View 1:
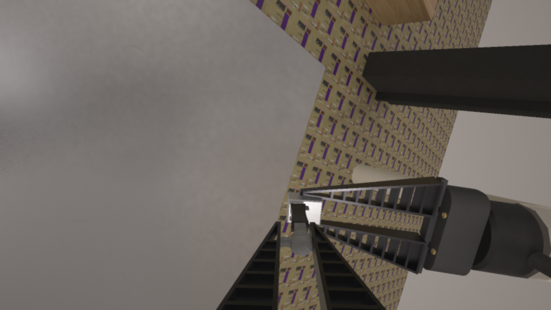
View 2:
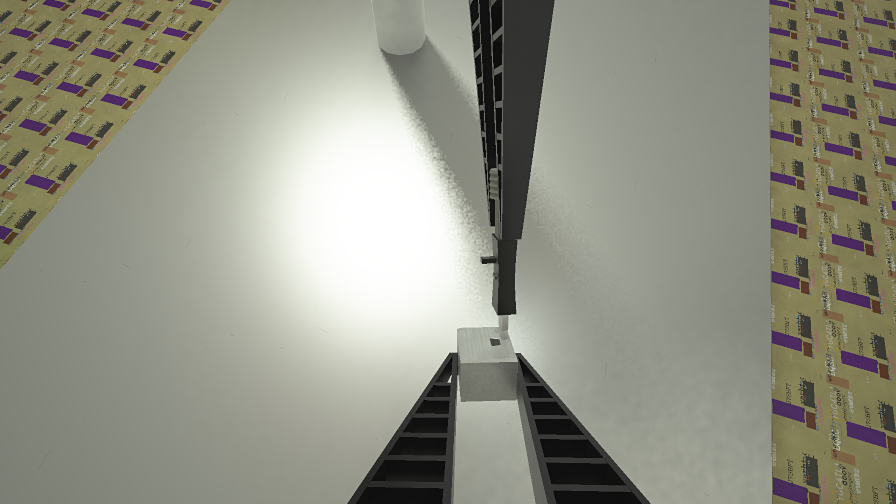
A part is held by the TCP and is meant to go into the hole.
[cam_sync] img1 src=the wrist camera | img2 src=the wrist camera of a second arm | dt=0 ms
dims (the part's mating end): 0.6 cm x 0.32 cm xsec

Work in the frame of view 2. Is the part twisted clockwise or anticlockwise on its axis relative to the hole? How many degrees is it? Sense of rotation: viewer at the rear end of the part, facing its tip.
Unclear from this view: probably between 4 degrees clockwise and 30 degrees anticlockwise. I'd look again from closer, or from another side.
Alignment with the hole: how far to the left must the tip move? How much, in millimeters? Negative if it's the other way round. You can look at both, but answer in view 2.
3.2
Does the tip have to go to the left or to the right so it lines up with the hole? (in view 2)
Left
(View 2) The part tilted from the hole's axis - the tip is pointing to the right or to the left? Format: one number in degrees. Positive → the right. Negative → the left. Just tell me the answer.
1
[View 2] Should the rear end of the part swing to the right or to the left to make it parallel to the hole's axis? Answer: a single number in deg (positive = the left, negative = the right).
-1
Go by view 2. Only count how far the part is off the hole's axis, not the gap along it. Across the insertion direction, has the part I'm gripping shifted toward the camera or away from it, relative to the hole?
It has shifted away from the camera.
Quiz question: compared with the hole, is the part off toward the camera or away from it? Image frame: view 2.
Away from it
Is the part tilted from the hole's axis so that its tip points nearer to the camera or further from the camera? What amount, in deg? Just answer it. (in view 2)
Nearer, 1 degree
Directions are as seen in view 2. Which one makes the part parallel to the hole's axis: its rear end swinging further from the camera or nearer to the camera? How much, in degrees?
Nearer, 1 degree
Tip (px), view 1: (297, 203)
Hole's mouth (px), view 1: (305, 207)
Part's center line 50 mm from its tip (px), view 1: (300, 233)
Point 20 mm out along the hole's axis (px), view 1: (307, 218)
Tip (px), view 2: (503, 328)
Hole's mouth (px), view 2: (495, 341)
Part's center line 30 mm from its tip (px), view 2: (504, 261)
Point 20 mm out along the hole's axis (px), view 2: (496, 296)
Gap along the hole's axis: 2.4 mm
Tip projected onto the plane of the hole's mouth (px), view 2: (503, 333)
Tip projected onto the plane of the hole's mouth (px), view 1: (297, 202)
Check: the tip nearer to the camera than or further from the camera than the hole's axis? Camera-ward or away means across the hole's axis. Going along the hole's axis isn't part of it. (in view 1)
Nearer
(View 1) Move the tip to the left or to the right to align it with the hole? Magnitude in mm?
Right, 5.9 mm
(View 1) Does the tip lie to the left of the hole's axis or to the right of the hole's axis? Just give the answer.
Left
